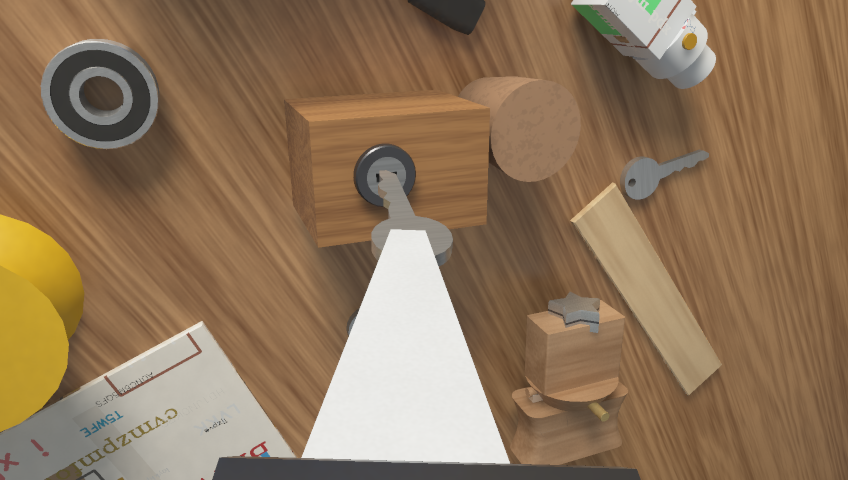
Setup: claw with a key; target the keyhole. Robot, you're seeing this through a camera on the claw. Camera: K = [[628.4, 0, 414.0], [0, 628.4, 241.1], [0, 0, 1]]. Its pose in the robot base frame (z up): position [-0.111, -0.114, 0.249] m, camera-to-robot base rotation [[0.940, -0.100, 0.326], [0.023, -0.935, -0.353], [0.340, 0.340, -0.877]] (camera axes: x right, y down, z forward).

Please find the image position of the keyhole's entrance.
(386, 176)
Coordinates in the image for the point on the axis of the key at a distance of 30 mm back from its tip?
(405, 228)
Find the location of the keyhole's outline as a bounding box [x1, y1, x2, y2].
[376, 171, 397, 182]
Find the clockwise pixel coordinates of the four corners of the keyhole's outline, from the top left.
(376, 173), (396, 171), (397, 180), (376, 182)
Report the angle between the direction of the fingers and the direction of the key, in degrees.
13°
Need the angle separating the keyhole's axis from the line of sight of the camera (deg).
23°
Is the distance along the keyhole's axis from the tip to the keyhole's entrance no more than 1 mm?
no
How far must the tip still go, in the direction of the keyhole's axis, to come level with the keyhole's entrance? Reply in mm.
10.1 mm
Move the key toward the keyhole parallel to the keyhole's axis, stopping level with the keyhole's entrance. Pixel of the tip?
(372, 165)
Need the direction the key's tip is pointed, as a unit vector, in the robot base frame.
[0.11, 0.19, -0.98]
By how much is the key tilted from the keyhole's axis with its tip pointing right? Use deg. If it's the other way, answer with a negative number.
6
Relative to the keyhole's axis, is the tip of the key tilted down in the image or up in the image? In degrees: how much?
up, 11°
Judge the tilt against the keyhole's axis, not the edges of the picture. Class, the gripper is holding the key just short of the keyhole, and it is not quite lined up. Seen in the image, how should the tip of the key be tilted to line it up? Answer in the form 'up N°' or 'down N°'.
down 11°
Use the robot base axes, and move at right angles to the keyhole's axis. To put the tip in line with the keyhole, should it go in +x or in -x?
+x
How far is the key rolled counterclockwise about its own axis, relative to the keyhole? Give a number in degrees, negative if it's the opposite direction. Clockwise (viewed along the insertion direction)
0
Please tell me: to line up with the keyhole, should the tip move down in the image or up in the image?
down
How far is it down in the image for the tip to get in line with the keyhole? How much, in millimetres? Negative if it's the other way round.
3.8
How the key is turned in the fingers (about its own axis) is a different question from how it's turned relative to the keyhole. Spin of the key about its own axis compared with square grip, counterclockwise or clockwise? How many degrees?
0°
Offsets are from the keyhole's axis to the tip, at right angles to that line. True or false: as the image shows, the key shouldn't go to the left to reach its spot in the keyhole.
True
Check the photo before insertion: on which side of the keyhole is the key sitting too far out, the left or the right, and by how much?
The left, 4.2 mm
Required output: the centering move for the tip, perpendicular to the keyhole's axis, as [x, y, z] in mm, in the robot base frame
[4.3, -3.7, 0.0]
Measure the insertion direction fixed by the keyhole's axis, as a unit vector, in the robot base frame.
[0.00, 0.00, -1.00]
